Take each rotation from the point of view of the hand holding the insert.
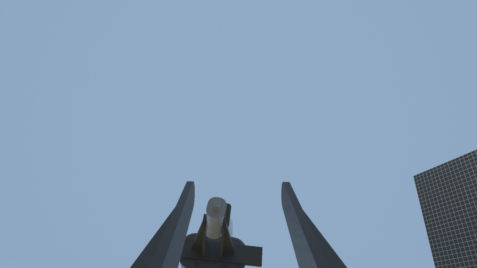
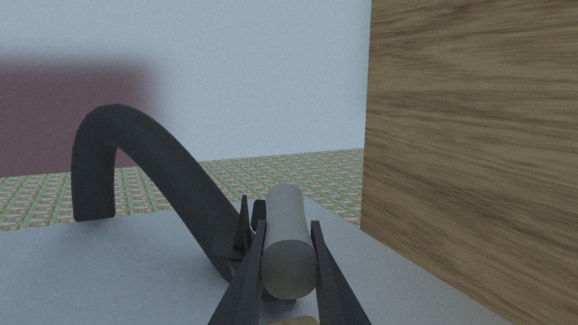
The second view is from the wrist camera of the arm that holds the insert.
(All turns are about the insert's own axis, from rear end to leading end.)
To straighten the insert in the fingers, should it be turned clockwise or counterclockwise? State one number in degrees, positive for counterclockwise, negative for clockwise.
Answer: -5
